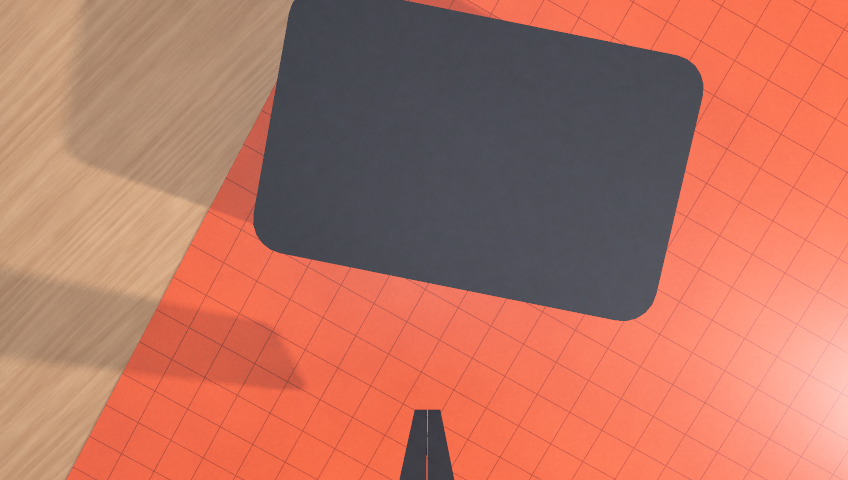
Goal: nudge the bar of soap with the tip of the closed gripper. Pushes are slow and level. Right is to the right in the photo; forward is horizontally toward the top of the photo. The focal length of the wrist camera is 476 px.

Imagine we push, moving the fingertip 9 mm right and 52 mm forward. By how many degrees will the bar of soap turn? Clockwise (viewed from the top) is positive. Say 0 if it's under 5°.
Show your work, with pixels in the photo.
The push goes from [427, 433] to [463, 223].
In the photo, it goes mostly up.
The center of mass is at [469, 162]. Projected to the push's height, it's at [472, 159].
The push's line passes through the center of mass.
Pushing up, through the center of mass, slides it with almost no turn.
Answer: 0
